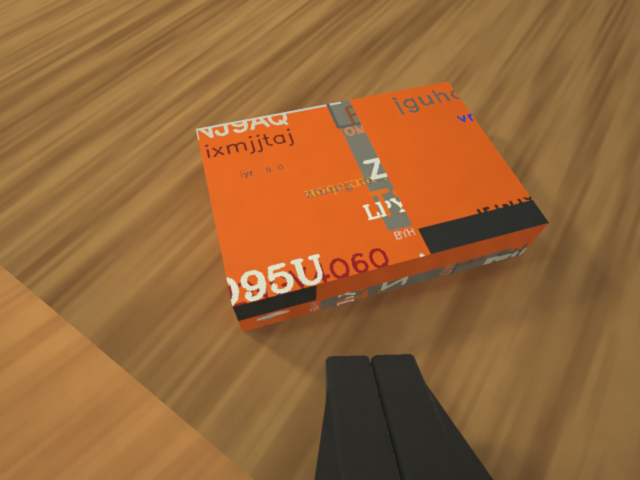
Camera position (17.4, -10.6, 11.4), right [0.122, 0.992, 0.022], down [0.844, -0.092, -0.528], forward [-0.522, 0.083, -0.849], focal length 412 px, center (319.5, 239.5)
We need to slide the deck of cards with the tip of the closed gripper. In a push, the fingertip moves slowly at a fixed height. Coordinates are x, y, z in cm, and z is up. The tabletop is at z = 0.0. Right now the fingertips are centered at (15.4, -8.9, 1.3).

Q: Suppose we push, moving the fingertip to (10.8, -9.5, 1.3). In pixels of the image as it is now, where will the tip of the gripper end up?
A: (321, 229)

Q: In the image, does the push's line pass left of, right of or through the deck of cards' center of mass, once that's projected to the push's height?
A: Left of it

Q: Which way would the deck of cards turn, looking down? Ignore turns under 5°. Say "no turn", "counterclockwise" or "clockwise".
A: clockwise

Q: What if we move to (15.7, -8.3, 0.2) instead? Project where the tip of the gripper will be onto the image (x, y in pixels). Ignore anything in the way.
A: (390, 407)
